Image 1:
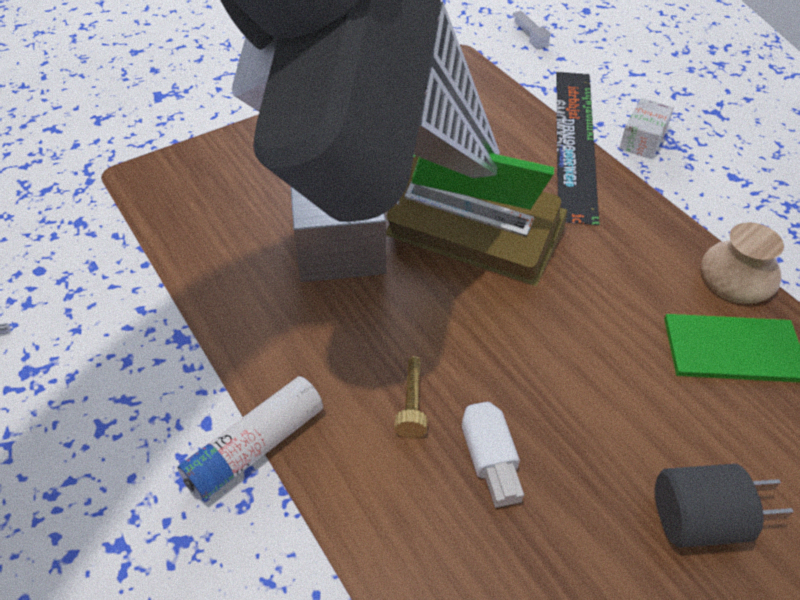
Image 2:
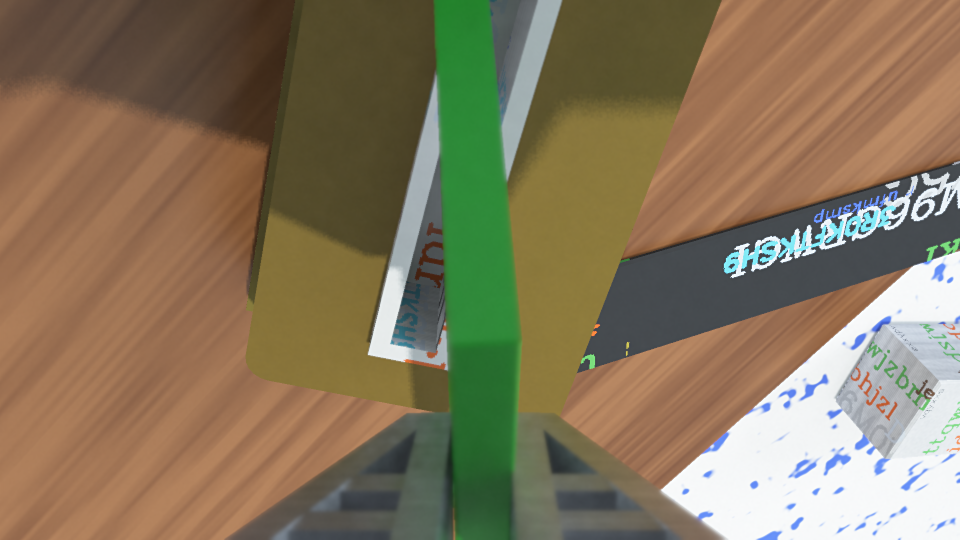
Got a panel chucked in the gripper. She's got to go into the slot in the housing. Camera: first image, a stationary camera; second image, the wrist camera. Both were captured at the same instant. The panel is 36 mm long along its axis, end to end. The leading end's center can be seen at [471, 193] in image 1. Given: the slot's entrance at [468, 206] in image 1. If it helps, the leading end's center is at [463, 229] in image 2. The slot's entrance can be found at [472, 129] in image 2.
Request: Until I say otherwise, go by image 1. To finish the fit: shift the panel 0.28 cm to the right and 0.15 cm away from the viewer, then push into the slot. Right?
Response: No. That move goes the wrong way. Swing the panel's tail end 17° to the left, pivoting on its leading end. Twist it 14° clockwise, as seen from its tail end. Move the panel 0.28 cm to the left and 0.15 cm away from the viewer. Then push it straight in.
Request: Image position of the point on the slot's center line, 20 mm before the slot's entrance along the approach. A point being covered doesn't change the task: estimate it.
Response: [465, 187]
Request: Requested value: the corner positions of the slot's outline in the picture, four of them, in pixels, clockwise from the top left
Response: [414, 184], [527, 219], [523, 229], [410, 193]
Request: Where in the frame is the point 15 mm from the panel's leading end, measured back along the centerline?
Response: [478, 178]
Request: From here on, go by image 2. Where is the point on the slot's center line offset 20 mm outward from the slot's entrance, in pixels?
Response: [470, 225]
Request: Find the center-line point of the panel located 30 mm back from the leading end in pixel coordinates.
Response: [479, 502]
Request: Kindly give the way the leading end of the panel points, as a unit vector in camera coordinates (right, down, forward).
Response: [-0.06, -0.78, 0.62]
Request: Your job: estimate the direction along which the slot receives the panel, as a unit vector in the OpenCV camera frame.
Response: [0.00, -0.57, 0.82]
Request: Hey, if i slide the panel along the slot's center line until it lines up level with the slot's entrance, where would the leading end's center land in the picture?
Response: [466, 154]
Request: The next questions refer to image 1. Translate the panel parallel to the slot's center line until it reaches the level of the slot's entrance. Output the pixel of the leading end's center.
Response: [473, 207]
